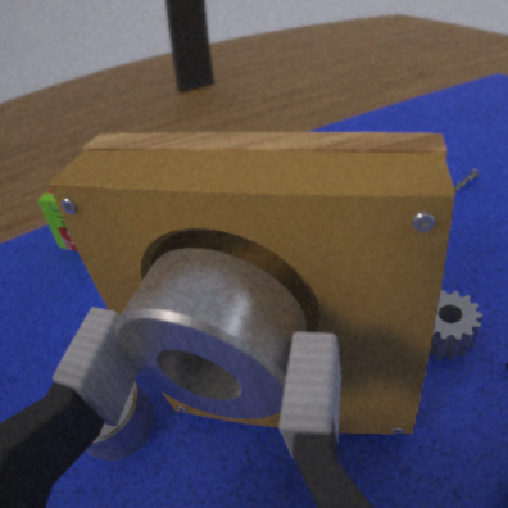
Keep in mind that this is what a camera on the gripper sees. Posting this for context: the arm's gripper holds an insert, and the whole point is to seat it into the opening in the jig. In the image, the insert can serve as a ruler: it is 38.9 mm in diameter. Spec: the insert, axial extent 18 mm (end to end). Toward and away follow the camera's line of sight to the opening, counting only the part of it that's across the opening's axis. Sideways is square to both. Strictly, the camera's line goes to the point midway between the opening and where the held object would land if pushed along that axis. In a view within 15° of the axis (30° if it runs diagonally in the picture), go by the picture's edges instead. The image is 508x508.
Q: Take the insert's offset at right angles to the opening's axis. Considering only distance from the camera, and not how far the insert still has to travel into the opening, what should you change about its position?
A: Move it farther from the camera
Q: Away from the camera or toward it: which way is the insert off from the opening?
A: toward
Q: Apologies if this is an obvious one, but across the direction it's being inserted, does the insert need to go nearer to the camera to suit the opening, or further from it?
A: further
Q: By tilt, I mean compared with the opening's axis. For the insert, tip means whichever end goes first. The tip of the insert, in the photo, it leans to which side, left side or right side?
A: right
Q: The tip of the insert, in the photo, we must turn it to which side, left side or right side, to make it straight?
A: left
